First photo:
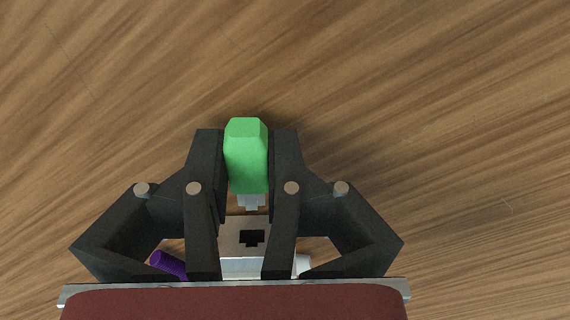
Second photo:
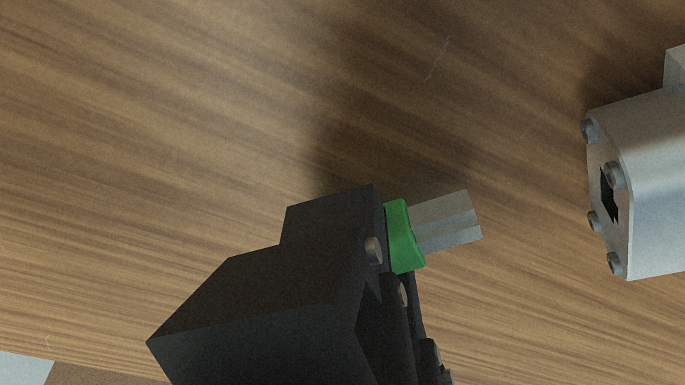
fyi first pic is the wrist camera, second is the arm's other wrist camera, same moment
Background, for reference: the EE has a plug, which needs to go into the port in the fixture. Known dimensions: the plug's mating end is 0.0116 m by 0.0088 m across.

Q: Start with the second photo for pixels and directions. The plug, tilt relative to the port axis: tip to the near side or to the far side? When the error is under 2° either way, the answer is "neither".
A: Far side
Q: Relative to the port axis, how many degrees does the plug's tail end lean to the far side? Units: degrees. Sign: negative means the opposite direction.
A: -4
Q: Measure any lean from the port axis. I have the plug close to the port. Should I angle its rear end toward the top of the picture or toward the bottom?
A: Top
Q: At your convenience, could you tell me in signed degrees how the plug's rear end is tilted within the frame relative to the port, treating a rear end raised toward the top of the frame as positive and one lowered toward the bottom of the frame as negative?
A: -3°
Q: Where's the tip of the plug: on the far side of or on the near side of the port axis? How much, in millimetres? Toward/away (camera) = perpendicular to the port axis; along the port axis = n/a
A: 0 mm
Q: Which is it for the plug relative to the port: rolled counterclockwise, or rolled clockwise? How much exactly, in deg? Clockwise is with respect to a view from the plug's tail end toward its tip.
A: Counterclockwise, 1°
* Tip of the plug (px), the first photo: (252, 199)
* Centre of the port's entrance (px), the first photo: (252, 236)
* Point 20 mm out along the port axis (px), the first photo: (248, 214)
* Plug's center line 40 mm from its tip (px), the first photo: (246, 141)
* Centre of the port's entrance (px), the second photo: (607, 195)
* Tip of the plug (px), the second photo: (474, 213)
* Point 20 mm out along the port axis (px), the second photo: (512, 218)
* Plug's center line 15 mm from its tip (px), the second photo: (414, 231)
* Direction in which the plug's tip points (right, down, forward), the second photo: [0.92, -0.31, -0.24]
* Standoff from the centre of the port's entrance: 28 mm
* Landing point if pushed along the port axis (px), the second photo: (602, 181)
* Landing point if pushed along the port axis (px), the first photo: (256, 231)
